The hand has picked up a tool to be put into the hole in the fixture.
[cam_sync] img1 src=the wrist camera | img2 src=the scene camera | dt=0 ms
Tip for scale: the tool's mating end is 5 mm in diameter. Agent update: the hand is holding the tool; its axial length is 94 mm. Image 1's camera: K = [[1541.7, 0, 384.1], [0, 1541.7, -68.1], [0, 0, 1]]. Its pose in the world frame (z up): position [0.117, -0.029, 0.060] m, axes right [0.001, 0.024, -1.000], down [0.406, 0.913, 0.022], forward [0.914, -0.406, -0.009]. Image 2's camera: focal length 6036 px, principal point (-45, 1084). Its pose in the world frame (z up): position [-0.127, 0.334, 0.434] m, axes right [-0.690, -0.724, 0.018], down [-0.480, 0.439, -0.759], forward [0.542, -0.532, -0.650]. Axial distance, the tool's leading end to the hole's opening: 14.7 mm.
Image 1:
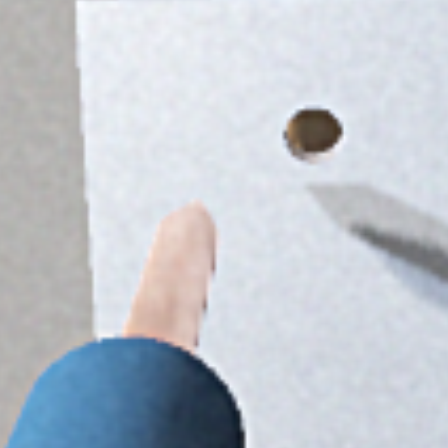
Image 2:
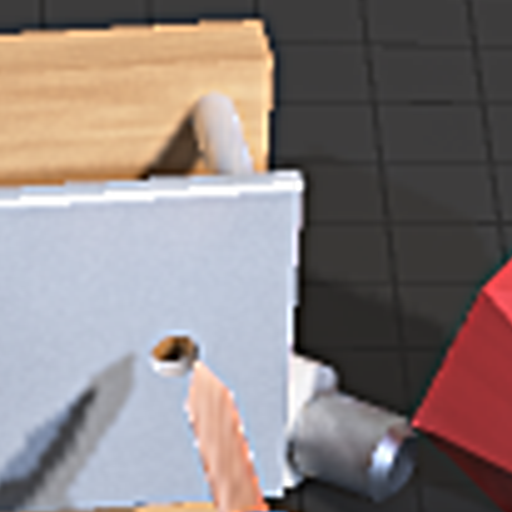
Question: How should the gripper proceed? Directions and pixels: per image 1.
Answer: Move the tool 8.6 mm right and 2.2 mm towards the camera. Then guide it straight in.
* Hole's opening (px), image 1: (313, 135)
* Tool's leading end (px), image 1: (198, 202)
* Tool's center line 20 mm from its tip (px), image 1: (167, 313)
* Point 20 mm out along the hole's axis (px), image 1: (305, 222)
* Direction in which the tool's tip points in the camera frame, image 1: [-0.01, -0.20, 0.98]
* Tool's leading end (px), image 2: (198, 363)
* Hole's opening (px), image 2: (175, 356)
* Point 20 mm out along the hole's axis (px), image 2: (205, 461)
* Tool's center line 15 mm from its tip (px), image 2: (222, 444)
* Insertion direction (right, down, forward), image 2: [-0.14, -0.65, 0.75]
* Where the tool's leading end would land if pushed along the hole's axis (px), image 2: (175, 287)
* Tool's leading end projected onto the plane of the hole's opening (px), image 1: (215, 141)
